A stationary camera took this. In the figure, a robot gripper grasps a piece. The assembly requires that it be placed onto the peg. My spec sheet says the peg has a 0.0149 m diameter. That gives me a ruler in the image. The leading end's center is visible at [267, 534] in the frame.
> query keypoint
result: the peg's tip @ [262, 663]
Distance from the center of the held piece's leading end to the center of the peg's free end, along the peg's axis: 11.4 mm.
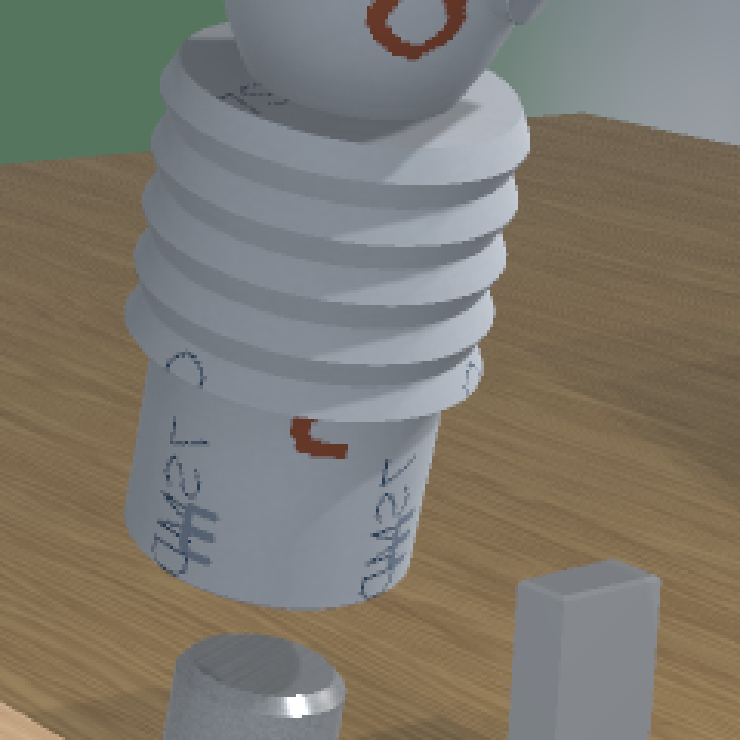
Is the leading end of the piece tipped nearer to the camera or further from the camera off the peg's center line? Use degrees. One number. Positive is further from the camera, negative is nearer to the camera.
8
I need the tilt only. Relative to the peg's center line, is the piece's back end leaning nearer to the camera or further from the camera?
Nearer
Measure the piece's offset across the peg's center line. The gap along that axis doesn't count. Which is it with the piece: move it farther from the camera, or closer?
Move it closer to the camera, 1.0 mm.
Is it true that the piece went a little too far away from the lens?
Yes
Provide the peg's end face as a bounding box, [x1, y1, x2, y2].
[191, 633, 334, 696]
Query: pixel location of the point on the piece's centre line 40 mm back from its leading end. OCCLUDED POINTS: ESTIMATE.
[348, 97]
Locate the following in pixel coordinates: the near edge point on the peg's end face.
[258, 693]
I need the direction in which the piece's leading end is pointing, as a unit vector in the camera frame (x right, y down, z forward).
[-0.15, 0.91, 0.39]
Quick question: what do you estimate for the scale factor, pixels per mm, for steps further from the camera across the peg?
4.8
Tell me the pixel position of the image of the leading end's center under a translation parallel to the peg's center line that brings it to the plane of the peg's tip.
[247, 656]
